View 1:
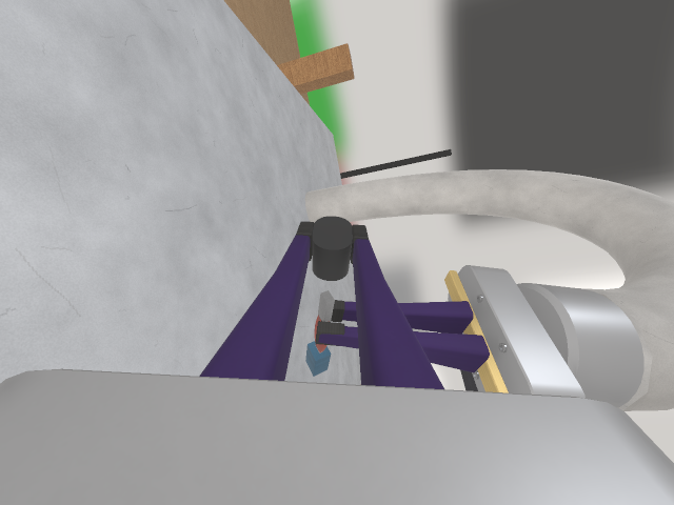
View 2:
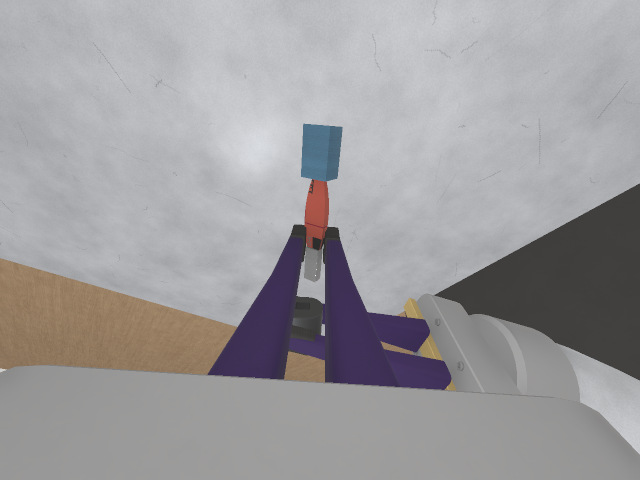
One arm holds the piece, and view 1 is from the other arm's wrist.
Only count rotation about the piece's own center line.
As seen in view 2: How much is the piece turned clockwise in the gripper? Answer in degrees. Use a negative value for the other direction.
31

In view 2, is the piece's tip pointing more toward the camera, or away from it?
Away

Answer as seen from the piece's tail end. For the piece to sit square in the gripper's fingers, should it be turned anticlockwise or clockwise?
Anticlockwise

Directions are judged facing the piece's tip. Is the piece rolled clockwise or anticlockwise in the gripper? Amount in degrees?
Anticlockwise, 31°

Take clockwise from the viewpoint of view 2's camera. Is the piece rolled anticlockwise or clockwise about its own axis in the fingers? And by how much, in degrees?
Clockwise, 31°
